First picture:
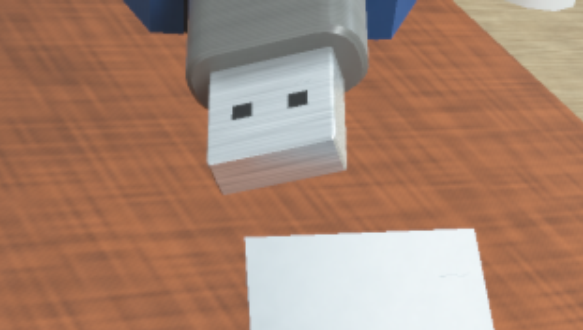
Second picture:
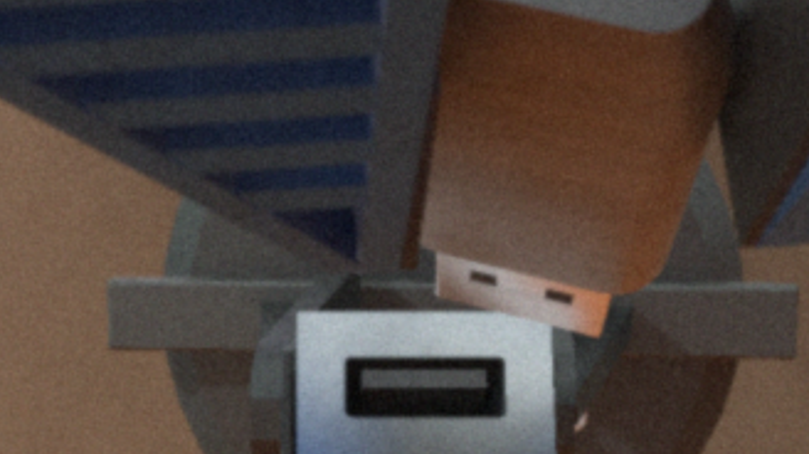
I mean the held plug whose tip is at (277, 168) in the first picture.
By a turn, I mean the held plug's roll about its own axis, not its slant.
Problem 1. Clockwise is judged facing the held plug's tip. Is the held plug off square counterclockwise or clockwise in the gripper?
counterclockwise

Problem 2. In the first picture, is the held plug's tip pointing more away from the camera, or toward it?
toward
